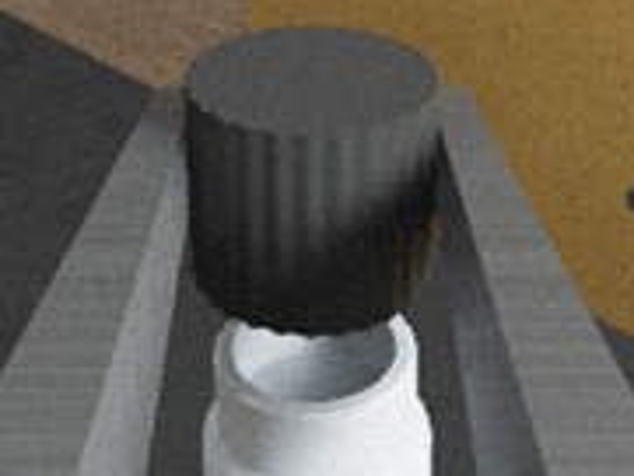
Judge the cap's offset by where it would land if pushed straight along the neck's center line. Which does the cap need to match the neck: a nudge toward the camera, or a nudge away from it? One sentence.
It needs a nudge toward the camera.

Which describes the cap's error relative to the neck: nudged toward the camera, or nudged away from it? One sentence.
It's nudged away from the camera.

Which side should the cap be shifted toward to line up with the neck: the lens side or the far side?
the lens side
